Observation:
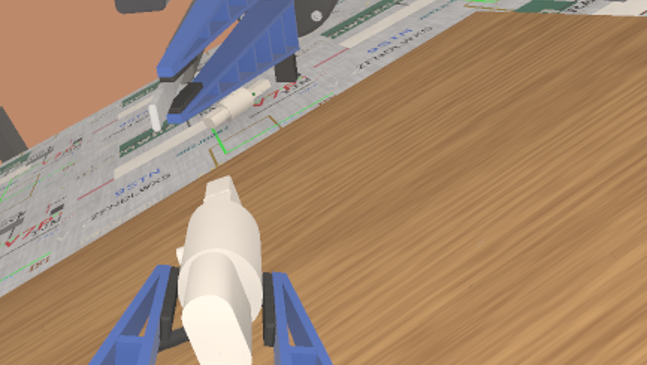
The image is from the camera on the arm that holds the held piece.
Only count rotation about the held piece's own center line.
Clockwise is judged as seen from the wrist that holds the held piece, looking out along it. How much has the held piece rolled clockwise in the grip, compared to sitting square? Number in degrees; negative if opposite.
-24
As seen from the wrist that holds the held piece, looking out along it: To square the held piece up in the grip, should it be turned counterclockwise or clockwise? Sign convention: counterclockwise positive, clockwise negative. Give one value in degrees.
-24
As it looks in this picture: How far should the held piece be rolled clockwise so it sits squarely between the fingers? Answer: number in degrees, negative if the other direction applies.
24
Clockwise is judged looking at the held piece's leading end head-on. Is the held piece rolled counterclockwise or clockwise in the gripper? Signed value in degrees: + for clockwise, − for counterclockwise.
24
